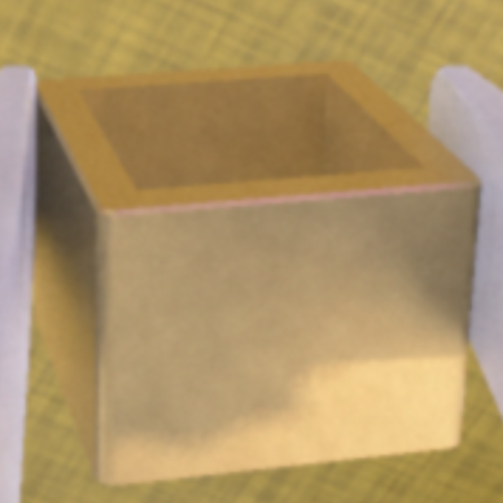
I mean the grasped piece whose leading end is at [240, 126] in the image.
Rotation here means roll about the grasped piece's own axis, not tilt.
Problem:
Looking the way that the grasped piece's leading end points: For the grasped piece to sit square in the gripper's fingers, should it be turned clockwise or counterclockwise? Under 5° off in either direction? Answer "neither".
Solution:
Counterclockwise
